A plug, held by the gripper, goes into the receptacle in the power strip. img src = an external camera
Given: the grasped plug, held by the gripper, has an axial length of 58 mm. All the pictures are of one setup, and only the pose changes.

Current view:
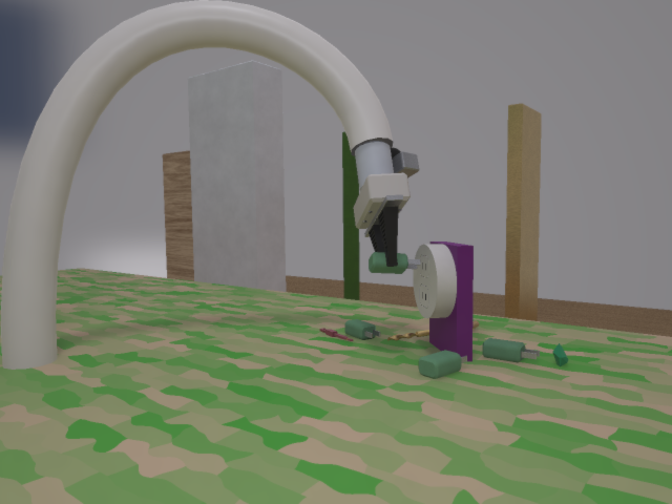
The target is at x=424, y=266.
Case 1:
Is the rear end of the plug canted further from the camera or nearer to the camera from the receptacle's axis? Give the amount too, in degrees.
1 deg nearer

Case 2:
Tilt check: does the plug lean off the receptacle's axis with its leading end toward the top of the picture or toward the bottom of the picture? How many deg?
4 deg down

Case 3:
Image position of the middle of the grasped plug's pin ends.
x=418, y=264

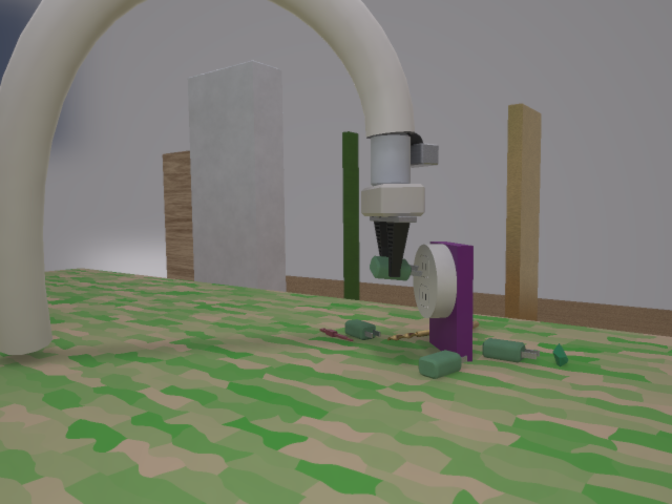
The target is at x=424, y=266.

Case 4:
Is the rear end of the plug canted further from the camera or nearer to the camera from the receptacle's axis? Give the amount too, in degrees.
9 deg nearer

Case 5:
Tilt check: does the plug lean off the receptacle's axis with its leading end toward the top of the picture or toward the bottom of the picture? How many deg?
6 deg down

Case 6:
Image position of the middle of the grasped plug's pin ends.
x=420, y=271

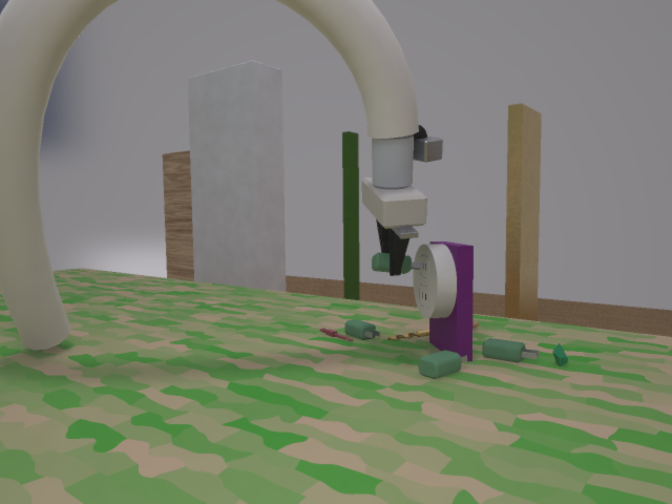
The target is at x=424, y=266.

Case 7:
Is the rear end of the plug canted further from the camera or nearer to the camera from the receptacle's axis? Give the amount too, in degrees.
1 deg nearer

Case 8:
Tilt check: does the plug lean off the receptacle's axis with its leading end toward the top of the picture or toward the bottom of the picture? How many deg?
7 deg down

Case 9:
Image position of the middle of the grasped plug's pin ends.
x=422, y=266

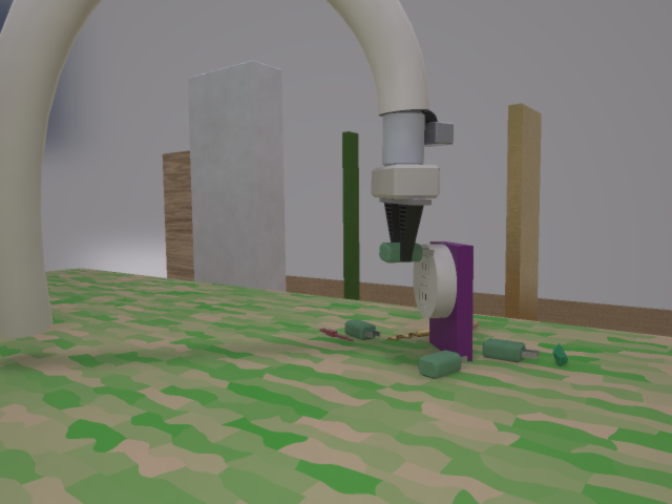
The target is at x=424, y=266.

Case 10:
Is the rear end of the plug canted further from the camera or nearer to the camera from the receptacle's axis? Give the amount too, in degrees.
11 deg nearer

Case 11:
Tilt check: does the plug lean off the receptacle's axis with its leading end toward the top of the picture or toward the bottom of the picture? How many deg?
0 deg

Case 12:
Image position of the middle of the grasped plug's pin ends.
x=430, y=251

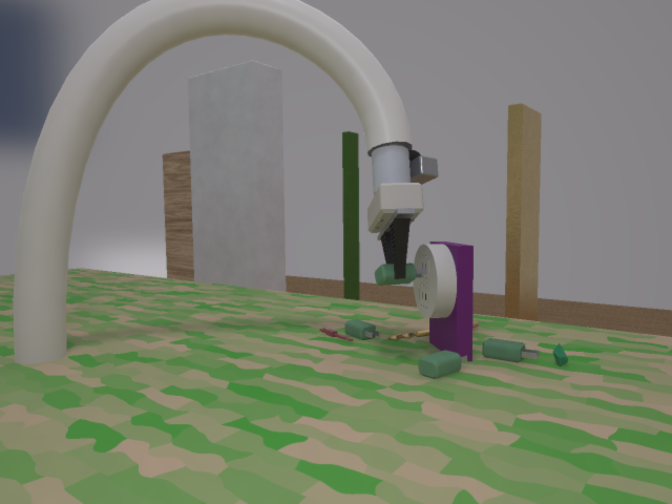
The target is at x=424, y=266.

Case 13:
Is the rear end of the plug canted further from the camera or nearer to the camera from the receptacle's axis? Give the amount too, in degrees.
11 deg nearer

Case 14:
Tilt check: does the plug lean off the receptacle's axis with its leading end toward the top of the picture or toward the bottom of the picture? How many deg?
1 deg up

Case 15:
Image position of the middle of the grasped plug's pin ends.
x=424, y=272
